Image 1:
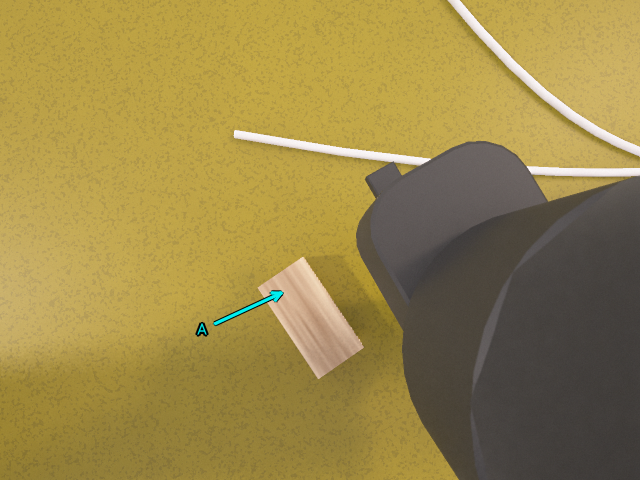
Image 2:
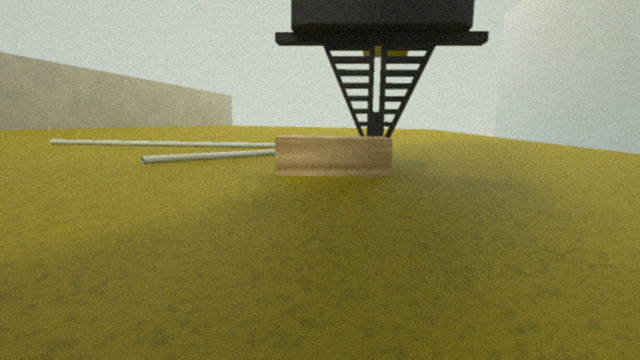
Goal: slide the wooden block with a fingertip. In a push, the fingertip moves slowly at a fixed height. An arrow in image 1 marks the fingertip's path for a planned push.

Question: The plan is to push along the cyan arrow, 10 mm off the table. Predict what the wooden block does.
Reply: It slides, and turns clockwise by about 15° (seen from above).
